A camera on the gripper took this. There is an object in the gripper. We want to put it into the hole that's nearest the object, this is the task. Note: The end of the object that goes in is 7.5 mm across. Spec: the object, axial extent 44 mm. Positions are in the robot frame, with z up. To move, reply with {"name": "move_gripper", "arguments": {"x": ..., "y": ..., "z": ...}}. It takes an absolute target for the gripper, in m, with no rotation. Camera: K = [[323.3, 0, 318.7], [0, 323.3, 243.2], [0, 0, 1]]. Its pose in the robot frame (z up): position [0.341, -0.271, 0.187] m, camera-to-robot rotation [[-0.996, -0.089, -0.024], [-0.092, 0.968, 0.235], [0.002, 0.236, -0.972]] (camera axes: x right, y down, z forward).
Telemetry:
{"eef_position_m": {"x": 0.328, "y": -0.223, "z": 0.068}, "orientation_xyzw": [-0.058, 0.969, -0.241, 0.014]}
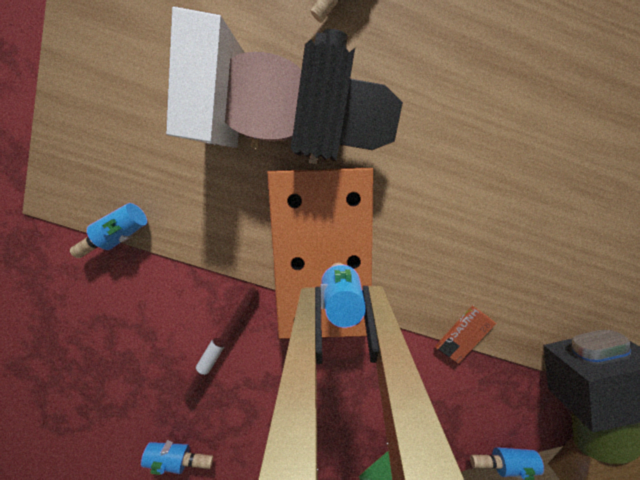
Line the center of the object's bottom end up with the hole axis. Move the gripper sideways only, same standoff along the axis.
{"name": "move_gripper", "arguments": {"x": 0.319, "y": -0.223, "z": 0.068}}

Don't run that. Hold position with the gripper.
{"name": "move_gripper", "arguments": {"x": 0.328, "y": -0.223, "z": 0.068}}

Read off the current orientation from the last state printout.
[-0.058, 0.969, -0.241, 0.014]
